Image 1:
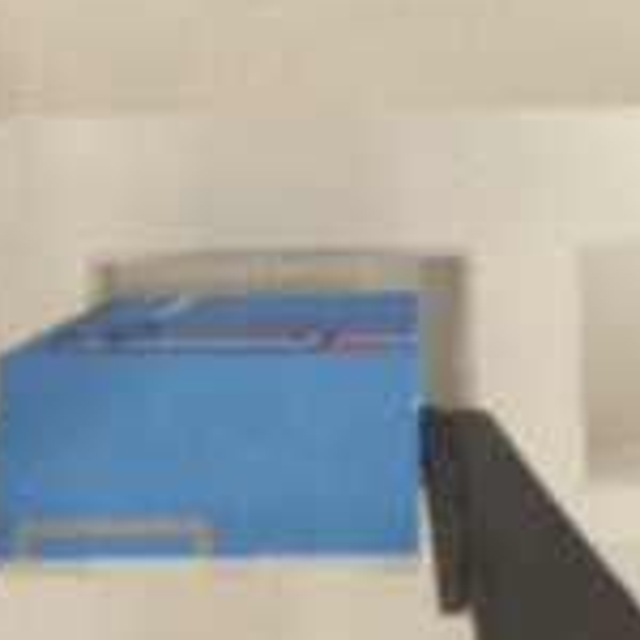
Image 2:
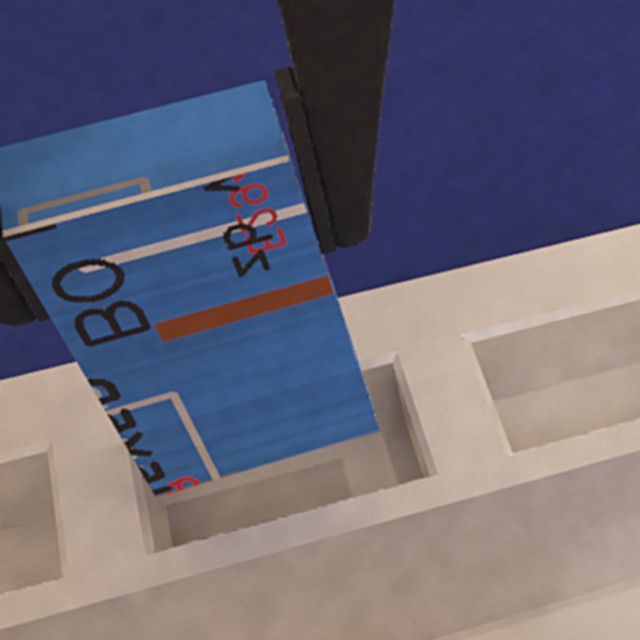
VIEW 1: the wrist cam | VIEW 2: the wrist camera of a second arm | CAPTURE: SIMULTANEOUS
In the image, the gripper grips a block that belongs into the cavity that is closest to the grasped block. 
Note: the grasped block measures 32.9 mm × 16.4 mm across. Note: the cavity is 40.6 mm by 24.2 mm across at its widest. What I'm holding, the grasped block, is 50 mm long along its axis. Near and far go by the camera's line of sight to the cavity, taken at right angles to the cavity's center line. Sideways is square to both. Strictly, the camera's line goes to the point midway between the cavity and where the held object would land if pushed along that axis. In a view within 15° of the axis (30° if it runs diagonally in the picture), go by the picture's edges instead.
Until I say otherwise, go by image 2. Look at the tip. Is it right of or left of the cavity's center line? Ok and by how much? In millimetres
1.4 mm left
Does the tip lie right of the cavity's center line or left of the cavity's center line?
Left
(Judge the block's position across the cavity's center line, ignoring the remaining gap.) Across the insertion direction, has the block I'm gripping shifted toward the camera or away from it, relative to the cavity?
It has shifted away from the camera.
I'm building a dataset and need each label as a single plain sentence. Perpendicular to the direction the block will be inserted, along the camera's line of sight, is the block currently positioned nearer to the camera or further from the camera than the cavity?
It is positioned further from the camera.
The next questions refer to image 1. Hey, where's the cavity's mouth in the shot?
[282, 371]
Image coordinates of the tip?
[266, 371]
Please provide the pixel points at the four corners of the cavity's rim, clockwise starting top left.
[96, 263], [464, 255], [469, 480], [95, 489]
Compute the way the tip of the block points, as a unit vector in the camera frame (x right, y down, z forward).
[0.02, 0.12, 0.99]
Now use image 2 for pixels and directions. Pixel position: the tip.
[259, 422]
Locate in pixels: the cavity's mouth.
[278, 447]
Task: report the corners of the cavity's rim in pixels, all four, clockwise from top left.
[131, 424], [391, 358], [429, 471], [152, 547]
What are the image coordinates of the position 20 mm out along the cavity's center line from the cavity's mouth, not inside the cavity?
[247, 358]
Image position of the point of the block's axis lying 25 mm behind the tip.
[206, 304]
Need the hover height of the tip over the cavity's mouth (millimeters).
5.5
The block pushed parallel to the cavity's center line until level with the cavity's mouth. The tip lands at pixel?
[268, 446]
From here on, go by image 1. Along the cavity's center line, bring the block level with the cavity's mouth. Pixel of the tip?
[269, 363]
